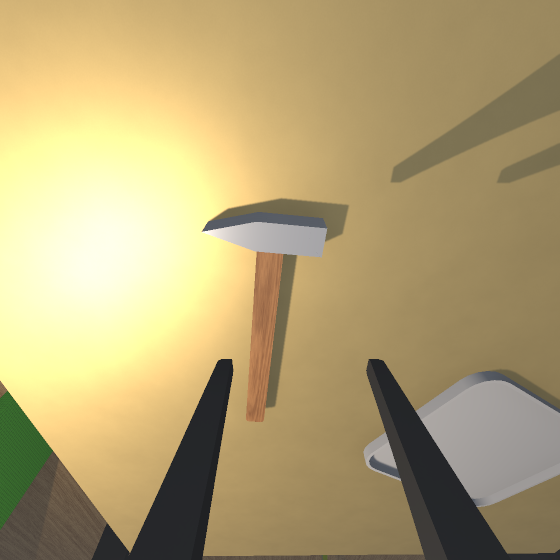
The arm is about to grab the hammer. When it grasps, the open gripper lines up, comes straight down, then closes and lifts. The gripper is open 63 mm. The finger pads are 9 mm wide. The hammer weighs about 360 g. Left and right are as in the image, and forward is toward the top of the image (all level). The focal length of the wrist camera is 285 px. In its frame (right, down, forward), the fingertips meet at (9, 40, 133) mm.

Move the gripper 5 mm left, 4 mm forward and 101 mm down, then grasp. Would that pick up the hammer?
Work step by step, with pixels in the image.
Open fingertips: (244, 259) and (326, 260)
Their height above the table: 25 mm
Way in: clear.
Between the pads: nothing. They close 2 mm short of it.
Answer: No

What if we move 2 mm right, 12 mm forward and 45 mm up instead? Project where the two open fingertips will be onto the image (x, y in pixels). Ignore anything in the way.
(214, 447) and (417, 447)

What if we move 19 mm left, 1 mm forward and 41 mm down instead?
(209, 309) and (316, 310)

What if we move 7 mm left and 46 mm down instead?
(231, 306) and (335, 307)

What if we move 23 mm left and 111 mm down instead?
(223, 259) and (302, 259)
